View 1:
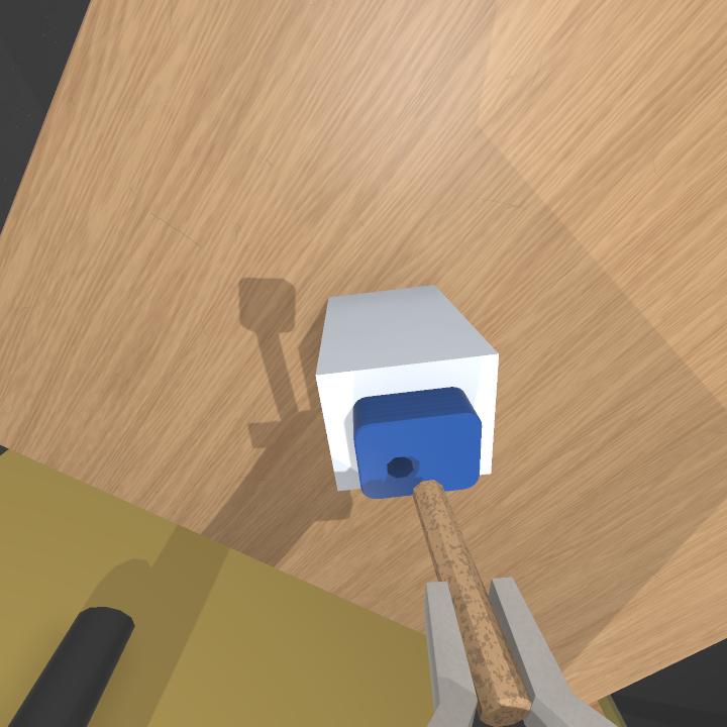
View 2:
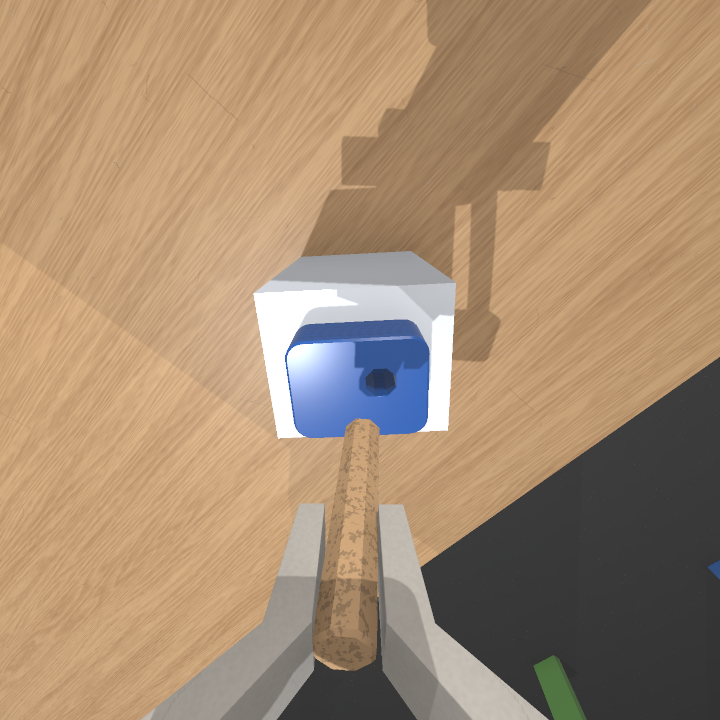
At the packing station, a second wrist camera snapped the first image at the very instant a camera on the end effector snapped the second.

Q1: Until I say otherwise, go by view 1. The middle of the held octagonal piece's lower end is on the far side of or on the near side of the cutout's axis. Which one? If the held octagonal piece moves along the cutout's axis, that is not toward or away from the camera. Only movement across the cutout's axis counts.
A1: Near side
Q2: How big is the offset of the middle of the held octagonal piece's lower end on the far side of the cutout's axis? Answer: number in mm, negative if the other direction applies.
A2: -5.9
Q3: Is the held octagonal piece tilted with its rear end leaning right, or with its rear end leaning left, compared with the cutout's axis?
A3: Right
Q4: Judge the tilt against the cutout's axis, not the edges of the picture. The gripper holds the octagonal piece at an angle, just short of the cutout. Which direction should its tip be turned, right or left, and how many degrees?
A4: Right, 4 degrees
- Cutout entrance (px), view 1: (400, 467)
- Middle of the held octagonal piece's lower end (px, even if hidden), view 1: (427, 490)
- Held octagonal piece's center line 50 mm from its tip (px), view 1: (486, 657)
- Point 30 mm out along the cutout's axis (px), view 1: (412, 531)
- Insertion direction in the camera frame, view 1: [-0.04, -0.44, 0.90]
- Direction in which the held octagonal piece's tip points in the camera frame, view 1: [-0.11, -0.43, 0.90]
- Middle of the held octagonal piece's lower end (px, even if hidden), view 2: (362, 431)
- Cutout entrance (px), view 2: (380, 382)
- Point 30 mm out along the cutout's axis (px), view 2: (387, 431)
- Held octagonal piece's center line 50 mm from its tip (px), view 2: (348, 590)
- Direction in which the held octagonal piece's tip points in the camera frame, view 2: [0.06, -0.39, 0.92]
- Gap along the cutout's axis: 19.7 mm
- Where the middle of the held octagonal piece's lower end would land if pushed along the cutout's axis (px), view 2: (361, 400)
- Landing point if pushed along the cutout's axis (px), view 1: (417, 452)
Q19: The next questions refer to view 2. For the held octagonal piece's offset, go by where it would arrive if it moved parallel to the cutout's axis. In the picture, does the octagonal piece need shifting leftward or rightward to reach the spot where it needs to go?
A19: It needs shifting rightward.
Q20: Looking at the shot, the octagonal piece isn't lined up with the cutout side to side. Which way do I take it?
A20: Right
